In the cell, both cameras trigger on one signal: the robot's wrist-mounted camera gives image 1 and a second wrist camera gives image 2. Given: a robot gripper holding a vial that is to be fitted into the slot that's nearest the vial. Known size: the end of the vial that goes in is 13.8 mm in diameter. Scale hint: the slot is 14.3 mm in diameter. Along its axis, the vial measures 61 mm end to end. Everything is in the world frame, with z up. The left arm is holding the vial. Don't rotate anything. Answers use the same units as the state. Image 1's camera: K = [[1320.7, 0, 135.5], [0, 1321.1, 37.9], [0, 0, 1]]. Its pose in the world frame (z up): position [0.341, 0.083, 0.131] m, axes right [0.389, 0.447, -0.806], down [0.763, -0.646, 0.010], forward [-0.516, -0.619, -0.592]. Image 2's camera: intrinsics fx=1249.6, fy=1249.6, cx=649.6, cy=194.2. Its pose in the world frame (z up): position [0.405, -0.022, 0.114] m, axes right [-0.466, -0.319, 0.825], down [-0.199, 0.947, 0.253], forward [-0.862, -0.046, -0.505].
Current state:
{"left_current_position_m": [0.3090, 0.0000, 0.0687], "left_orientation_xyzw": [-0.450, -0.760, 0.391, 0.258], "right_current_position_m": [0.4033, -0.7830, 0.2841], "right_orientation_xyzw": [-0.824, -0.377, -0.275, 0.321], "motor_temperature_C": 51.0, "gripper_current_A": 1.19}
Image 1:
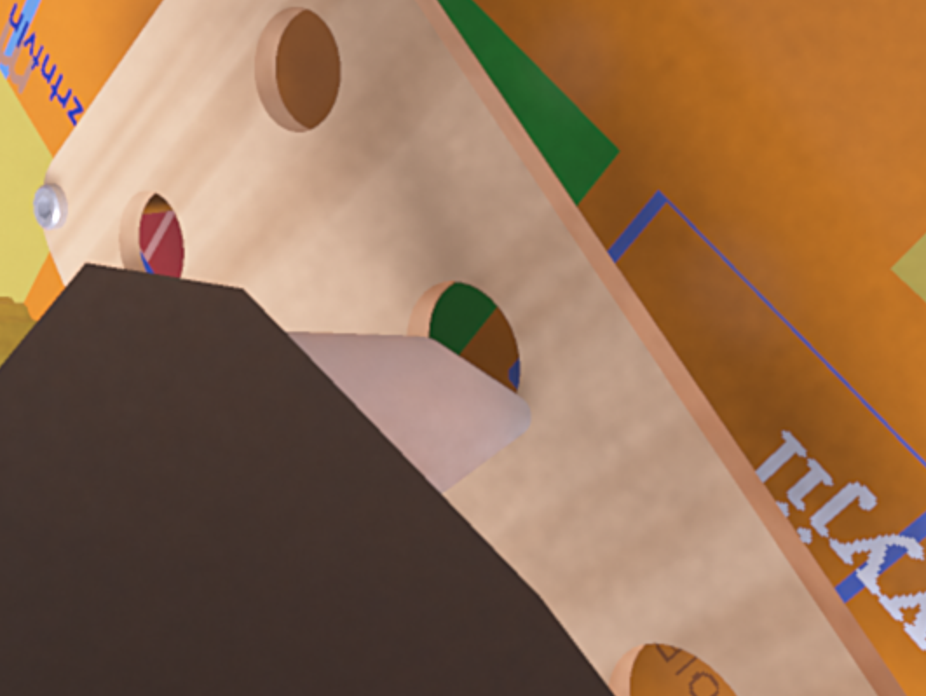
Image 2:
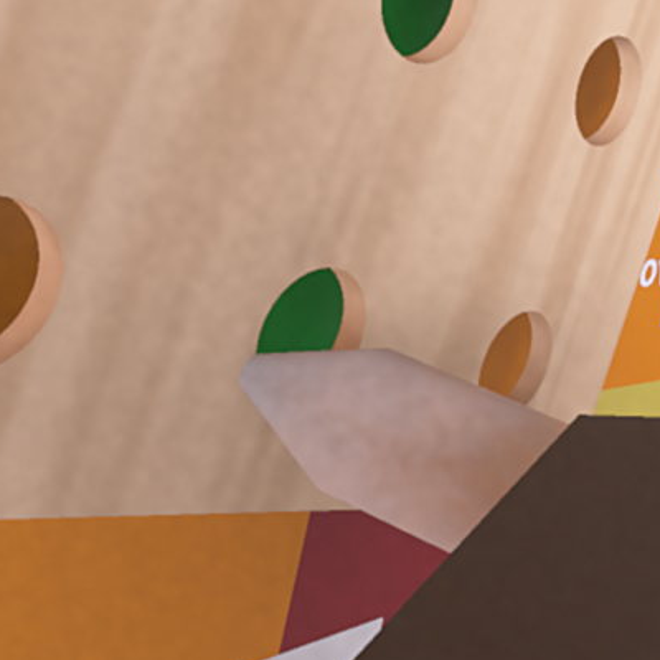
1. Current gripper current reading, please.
1.19 A

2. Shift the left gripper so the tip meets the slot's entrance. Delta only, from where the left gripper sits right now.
[-0.0083, -0.0037, -0.0019]

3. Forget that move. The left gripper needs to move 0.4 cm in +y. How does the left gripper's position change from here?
[0.0000, 0.0040, 0.0000]
